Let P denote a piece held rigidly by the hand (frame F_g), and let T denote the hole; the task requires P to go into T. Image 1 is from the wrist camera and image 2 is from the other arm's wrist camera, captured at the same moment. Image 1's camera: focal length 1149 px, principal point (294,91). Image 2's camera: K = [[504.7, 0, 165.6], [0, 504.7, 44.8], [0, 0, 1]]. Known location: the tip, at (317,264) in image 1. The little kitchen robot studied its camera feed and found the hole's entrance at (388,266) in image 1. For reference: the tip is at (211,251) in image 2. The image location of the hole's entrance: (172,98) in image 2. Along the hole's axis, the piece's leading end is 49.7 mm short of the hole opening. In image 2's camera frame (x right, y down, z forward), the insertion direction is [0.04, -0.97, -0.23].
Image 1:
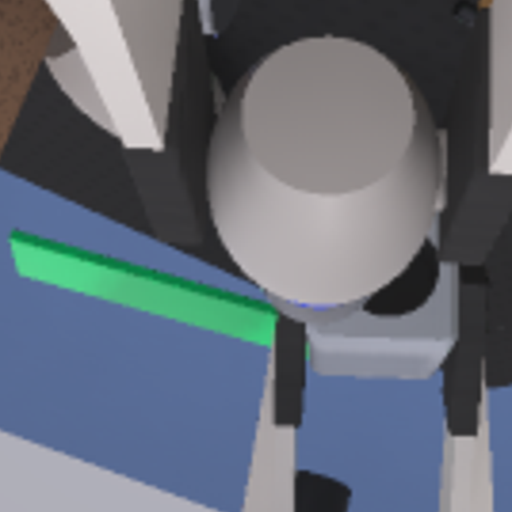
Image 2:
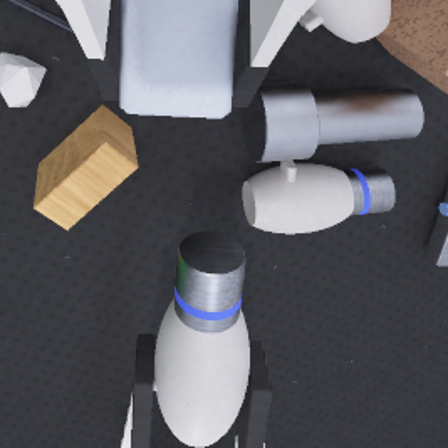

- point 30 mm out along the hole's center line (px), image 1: (395,234)
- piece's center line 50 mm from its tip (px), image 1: (323,175)
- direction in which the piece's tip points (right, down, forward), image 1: [0.00, 0.40, 0.92]
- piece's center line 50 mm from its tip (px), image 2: (201,367)
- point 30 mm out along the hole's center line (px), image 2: (169,179)
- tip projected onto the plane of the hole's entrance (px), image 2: (220,112)
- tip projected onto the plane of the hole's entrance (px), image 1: (318,312)

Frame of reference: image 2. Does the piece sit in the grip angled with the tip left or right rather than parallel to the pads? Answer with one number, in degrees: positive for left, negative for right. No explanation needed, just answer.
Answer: 0

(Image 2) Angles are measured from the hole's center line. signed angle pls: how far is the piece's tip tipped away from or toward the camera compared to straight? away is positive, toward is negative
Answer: -2°

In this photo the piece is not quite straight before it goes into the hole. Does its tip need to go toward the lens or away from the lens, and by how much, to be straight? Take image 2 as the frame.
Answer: Away from the lens, 2°

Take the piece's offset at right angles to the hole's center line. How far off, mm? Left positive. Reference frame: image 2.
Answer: -15.8 mm

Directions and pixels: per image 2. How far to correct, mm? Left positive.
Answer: 15.8 mm

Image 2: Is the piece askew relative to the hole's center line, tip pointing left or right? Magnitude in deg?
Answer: right, 1 deg

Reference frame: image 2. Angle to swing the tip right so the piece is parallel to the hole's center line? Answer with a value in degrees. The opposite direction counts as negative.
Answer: -1

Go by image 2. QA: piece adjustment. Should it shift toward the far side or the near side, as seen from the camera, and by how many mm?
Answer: Far side, 10.9 mm

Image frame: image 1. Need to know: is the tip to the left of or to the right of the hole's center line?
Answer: left

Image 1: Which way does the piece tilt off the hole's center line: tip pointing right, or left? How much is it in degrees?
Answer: left, 1 deg
